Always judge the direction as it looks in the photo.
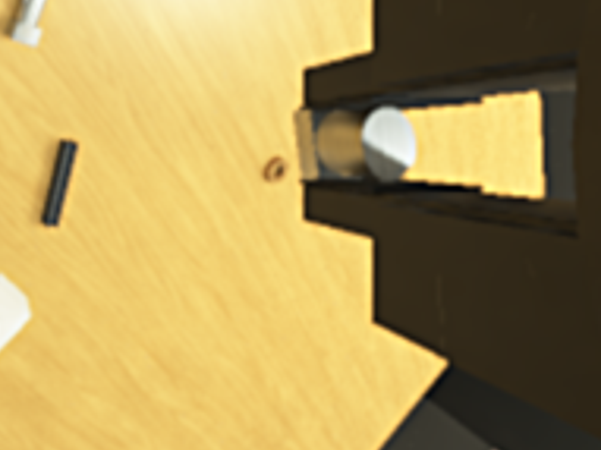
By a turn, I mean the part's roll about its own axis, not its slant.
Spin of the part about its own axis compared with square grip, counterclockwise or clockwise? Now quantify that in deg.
counterclockwise, 8.6°
